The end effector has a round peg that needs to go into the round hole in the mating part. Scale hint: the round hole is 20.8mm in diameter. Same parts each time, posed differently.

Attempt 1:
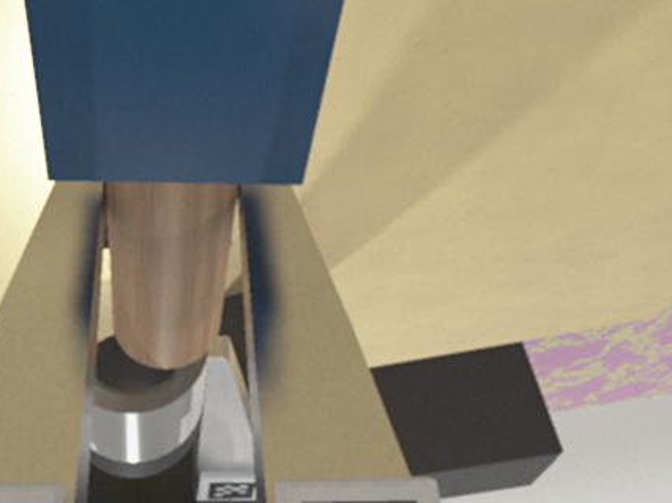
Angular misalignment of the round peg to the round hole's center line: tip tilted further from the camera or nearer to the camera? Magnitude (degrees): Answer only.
Nearer, 2 degrees

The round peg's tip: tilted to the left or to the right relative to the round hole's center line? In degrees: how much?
0 degrees

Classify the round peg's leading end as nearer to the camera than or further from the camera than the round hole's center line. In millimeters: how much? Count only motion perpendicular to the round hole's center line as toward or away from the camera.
Nearer, 1.1 mm
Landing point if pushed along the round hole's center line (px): [165, 343]

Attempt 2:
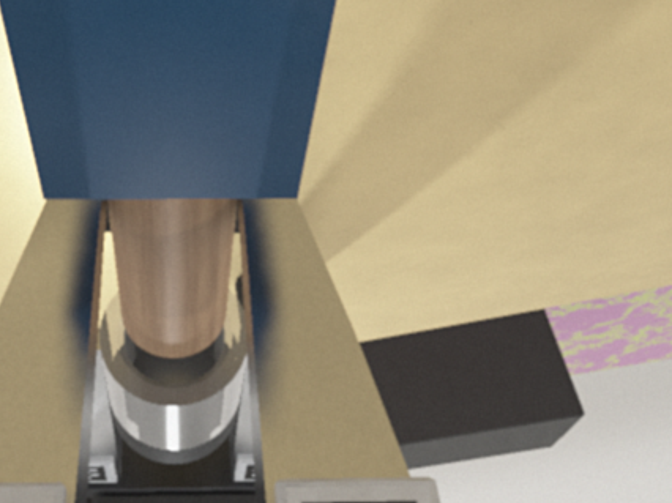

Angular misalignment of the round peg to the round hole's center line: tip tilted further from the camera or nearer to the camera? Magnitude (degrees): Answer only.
0 degrees

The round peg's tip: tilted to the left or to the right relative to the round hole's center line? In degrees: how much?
0 degrees

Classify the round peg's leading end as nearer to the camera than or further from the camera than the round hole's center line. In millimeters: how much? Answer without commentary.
0.0 mm
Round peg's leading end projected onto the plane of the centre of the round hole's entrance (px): [174, 331]

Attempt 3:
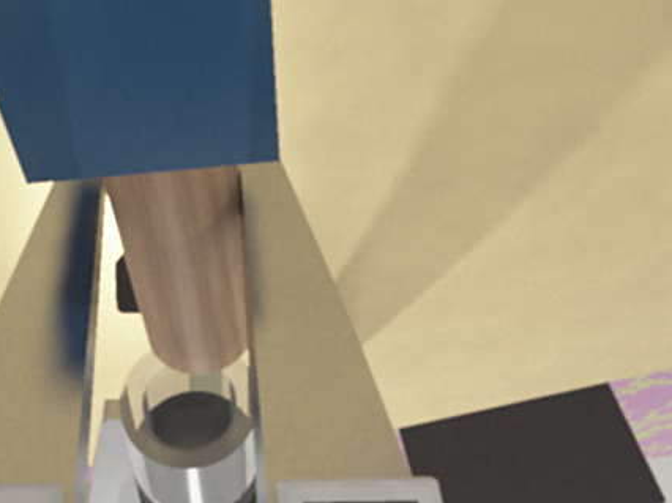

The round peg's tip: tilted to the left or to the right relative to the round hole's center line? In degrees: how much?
Right, 3 degrees

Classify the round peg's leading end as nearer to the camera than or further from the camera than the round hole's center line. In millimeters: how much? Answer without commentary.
Nearer, 2.4 mm
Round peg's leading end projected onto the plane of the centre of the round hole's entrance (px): [208, 407]

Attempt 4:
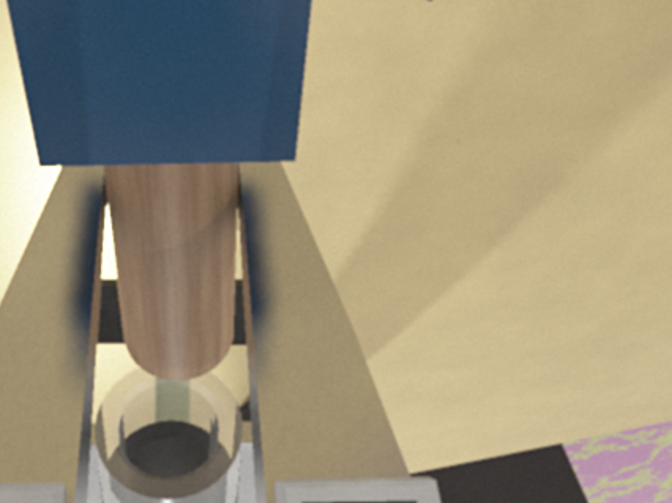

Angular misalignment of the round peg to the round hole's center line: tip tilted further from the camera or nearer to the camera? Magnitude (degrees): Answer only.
Further, 2 degrees

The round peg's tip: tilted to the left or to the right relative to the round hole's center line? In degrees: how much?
Right, 1 degree

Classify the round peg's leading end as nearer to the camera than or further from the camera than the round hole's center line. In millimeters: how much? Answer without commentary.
Further, 2.9 mm
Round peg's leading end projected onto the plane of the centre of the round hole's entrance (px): [179, 411]
